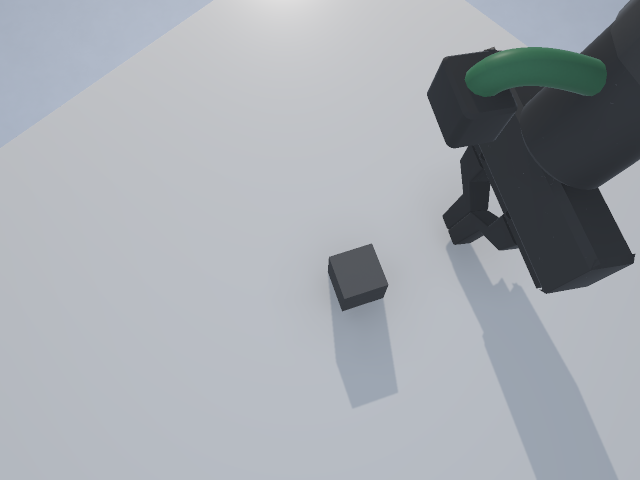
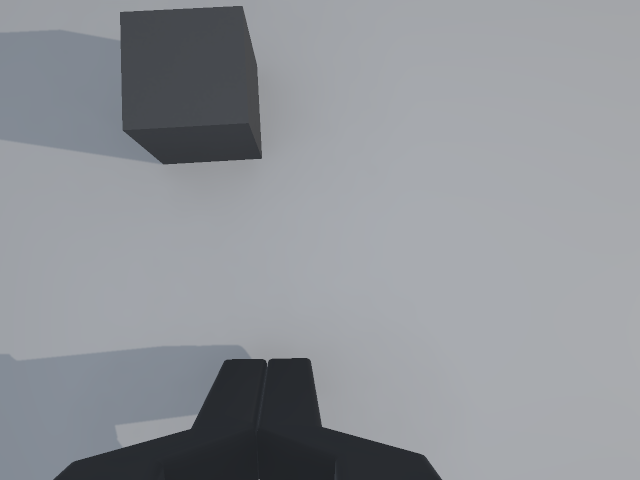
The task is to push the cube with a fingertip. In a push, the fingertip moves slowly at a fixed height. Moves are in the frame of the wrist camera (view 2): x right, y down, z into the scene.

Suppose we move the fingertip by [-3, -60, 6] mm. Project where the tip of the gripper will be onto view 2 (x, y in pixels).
[257, 125]

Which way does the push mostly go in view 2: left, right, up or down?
up

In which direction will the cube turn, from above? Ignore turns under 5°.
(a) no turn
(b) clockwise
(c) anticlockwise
c
